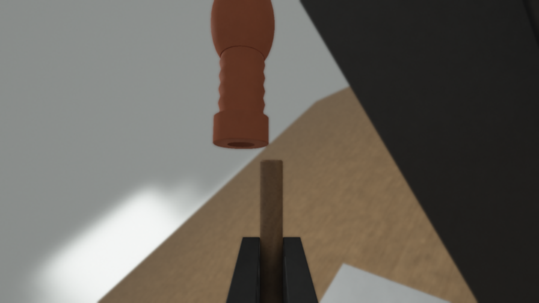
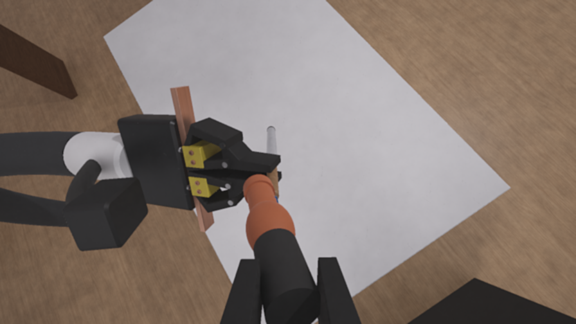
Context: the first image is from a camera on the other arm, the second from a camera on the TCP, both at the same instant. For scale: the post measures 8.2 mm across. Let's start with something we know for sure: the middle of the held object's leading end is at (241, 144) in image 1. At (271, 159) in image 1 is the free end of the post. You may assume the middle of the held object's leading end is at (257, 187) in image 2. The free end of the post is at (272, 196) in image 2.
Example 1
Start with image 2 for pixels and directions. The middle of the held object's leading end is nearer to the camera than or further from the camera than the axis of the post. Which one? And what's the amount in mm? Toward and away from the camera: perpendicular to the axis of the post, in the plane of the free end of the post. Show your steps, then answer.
Image 2: leading end at (257, 187), post at (272, 196)
Image 1: leading end at (241, 144), post at (271, 159)
Let g be the gap along the axis, d the offset away from image 2's camera, and s the offset to the right in image 2
s ≈ -9.3 mm
In image 2 it looks -5.5 mm out along the axis: 0.49 g + 0.87 d + 0.05 s = -5.5
In image 1 it looks 4.8 mm out along the axis: 1.0 g - 0.01 d + 0.05 s = 4.8
Solving: g = 5.2 mm, d = -8.7 mm
So: 8.7 mm nearer

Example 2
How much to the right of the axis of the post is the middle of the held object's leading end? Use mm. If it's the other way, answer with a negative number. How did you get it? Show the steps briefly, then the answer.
Leading end at (257, 187), post at (272, 196)
Gap along the axis ≈ 5.2 mm
Pushed straight on, it lands at (258, 183)
Its miss has a component of 14.9 px to the left
Scale that way ≈ 1.59 px/mm
Offset = 14.9 / 1.59 = 9.4 mm
So: -9.4

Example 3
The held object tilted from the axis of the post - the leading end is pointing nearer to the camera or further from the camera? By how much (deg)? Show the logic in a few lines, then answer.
Leading end at (257, 187)
50 mm back along its center line: (273, 240)
If it were straight, that would be at (252, 243)
The difference has a component of 2.0 px nearer to the camera
At about 1.93 px/mm, that's 2.0 / 1.93 = 1.0 mm
Its rear end leans asin(1.0 / 50) = 1° that way, so its leading end points further from the camera
So: 1° further

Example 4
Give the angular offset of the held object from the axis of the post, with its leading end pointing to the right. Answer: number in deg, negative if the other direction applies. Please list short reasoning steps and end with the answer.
Leading end at (257, 187)
50 mm back along its center line: (273, 240)
If it were straight, that would be at (252, 243)
The difference has a component of 20.5 px to the right
At about 2.39 px/mm, that's 20.5 / 2.39 = 8.6 mm
Its rear end leans asin(8.6 / 50) = 10° that way, so its leading end points to the left
So: -10

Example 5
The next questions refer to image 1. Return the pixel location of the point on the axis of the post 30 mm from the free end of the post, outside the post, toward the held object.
(271, 74)

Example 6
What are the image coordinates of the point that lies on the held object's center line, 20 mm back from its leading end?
(242, 85)

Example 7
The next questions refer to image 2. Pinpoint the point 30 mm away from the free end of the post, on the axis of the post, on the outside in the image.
(273, 224)

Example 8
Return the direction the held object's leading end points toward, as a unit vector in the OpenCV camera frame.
[-0.24, -0.35, 0.91]

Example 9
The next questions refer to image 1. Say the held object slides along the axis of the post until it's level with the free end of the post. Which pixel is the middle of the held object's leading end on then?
(241, 161)

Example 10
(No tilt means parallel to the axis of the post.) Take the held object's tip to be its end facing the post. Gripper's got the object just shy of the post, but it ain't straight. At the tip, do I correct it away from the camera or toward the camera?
Away

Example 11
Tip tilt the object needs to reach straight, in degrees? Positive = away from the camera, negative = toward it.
+10°
